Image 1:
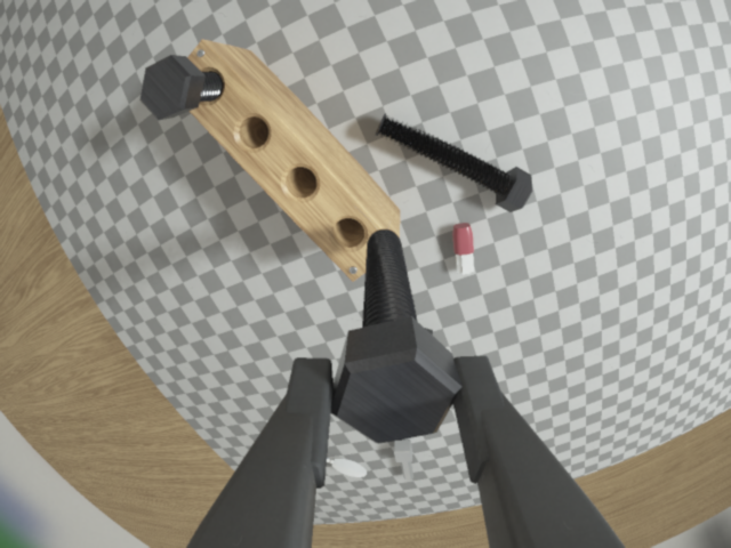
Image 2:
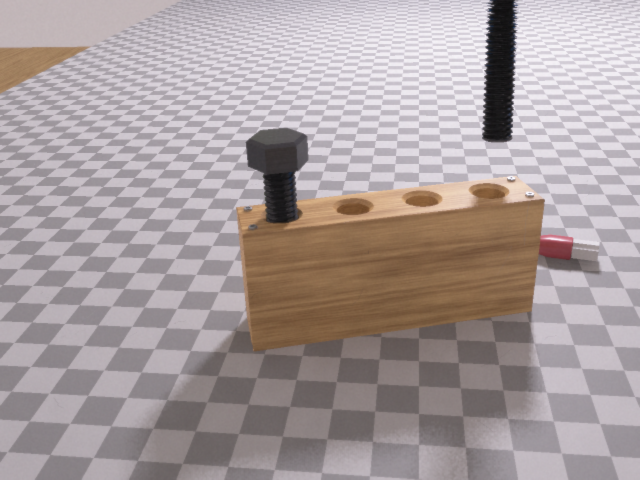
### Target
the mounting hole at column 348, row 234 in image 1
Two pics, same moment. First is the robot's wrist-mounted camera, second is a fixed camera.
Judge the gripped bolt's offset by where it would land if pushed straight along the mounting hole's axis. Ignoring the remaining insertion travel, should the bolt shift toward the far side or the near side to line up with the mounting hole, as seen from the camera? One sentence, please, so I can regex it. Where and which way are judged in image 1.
It should shift toward the far side.
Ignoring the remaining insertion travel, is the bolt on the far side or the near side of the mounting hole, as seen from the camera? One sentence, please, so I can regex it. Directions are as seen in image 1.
It is on the near side.
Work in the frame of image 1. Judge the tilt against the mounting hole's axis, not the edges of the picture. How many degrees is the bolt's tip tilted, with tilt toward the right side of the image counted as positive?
-3°
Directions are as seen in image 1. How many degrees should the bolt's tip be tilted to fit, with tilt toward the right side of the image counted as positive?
3°
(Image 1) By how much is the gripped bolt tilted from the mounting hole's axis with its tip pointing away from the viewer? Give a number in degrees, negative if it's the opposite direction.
5
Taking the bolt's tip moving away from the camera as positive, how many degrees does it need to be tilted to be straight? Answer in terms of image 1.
-5°
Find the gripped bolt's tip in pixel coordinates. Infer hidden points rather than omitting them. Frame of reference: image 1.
(384, 244)
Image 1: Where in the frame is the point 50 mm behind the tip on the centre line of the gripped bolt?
(387, 294)
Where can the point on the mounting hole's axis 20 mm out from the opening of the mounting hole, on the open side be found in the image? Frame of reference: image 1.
(342, 249)
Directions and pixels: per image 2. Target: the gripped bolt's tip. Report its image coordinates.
(497, 139)
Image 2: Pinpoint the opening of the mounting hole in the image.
(488, 190)
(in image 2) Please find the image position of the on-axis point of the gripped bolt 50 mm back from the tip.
(501, 39)
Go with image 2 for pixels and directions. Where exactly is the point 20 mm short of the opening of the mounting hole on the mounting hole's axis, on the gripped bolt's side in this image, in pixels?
(491, 153)
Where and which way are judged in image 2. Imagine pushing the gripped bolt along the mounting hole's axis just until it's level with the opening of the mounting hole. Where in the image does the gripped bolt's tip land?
(494, 176)
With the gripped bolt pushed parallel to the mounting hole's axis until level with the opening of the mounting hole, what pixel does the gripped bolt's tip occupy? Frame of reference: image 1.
(386, 228)
